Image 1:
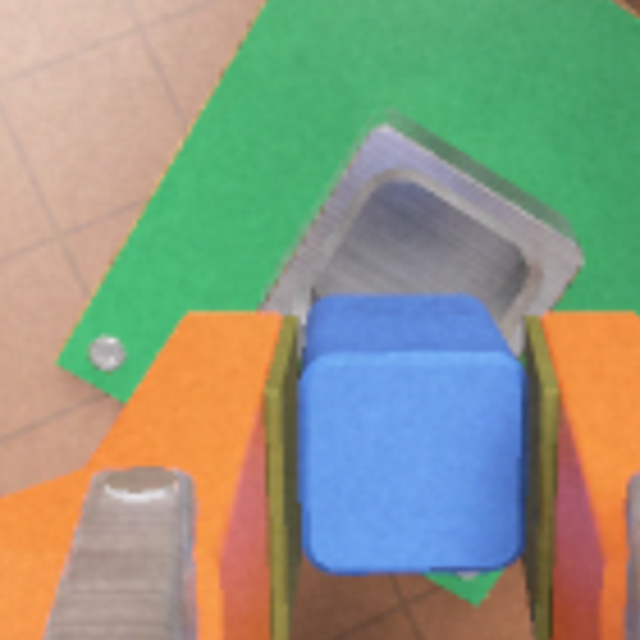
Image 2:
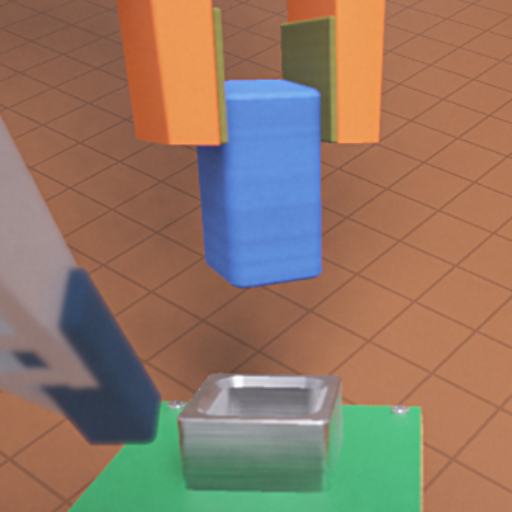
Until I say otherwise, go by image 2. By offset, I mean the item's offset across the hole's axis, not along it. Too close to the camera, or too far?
Too far.
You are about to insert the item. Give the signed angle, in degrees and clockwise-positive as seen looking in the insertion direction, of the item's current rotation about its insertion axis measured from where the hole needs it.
-32°
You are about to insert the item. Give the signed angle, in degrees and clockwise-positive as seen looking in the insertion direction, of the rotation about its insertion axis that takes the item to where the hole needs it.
+32°
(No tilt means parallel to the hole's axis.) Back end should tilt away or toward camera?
away
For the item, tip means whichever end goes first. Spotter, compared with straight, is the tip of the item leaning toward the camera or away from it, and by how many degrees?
Away from the camera, 7°
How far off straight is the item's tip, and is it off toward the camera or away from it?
7°, away from the camera
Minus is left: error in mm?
1 mm
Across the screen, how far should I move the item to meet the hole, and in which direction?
1 mm to the left
